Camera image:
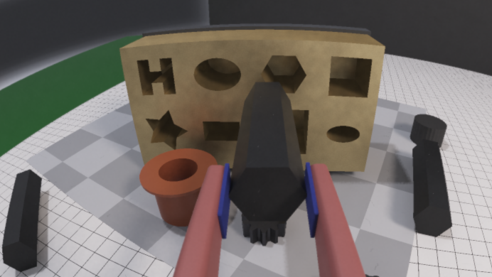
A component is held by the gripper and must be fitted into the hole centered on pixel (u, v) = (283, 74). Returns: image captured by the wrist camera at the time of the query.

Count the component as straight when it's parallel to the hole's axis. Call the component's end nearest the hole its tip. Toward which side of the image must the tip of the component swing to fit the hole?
Right
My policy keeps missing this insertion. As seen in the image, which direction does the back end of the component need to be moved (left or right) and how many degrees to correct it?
Left, 3 degrees
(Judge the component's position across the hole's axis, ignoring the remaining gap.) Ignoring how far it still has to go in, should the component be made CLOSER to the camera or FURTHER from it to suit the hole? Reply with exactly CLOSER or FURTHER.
CLOSER
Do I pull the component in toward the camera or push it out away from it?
Pull it in toward the camera, 13.5 mm.
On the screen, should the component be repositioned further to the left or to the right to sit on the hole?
It should be repositioned further to the right.
